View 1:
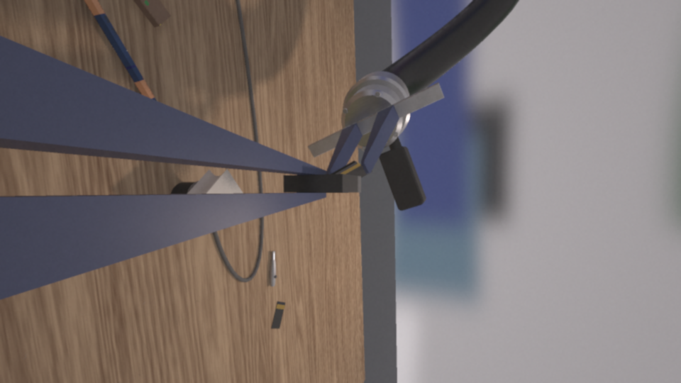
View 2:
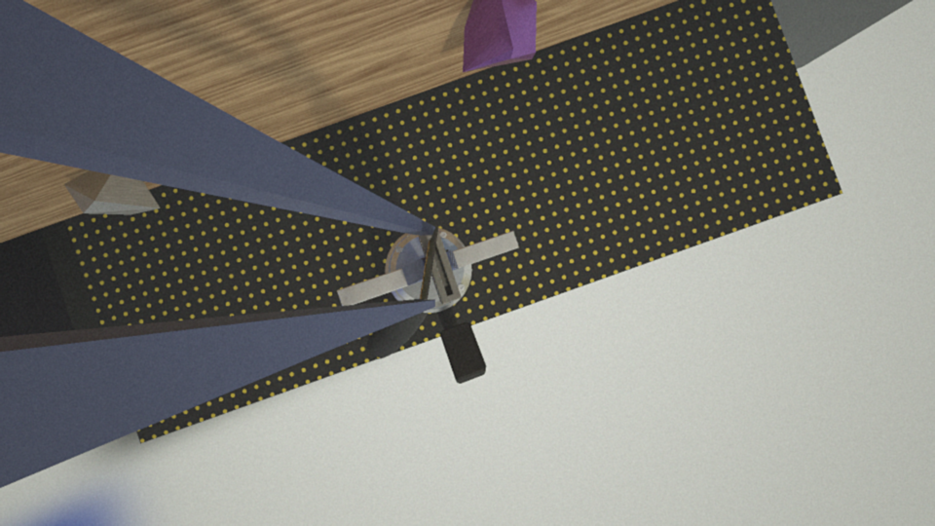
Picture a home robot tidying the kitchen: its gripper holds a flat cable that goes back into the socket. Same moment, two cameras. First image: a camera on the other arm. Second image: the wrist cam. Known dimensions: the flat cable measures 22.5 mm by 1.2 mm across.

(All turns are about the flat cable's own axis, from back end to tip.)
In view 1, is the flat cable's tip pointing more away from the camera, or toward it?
Toward
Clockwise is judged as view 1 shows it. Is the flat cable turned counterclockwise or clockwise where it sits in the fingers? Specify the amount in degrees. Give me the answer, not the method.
8 degrees counterclockwise
